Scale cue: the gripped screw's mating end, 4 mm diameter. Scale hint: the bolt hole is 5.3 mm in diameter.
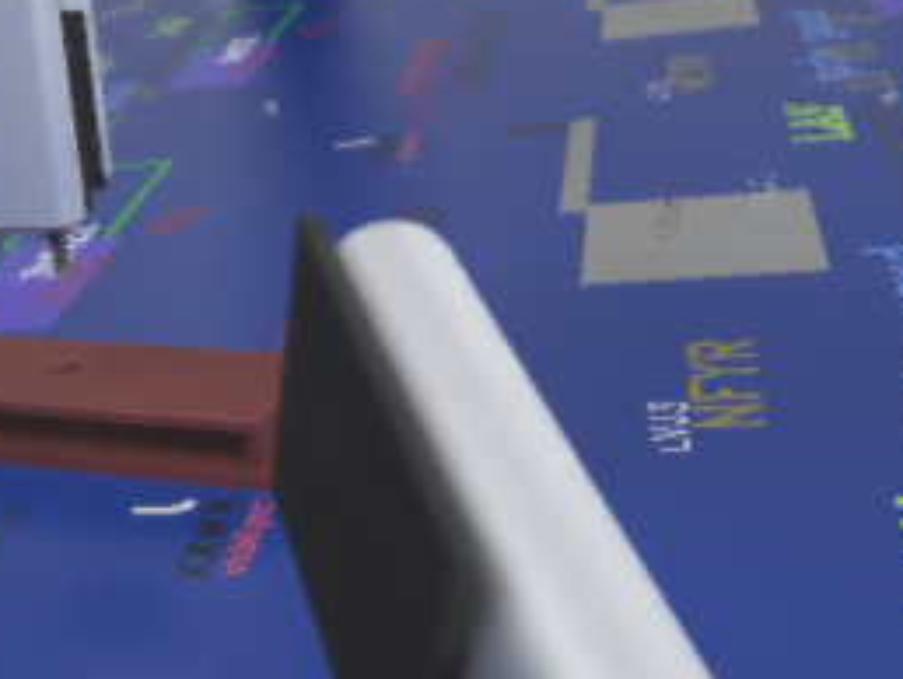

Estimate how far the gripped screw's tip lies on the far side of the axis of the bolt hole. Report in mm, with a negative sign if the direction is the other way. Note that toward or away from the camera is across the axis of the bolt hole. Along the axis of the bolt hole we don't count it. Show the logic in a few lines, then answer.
Leading end at x=64, y=274, bolt hole at x=63, y=367
Gap along the axis ≈ 16.0 mm
Pushed straight in, it lands at x=79, y=354
Its miss has a component of 10.3 px away from the camera
Scale that way ≈ 1.86 px/mm
Offset = 10.3 / 1.86 = 5.5 mm
Answer: 5.5
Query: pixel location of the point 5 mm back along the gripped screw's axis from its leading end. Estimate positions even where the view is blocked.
x=58, y=248
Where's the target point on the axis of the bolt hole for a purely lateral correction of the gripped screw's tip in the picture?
x=48, y=286
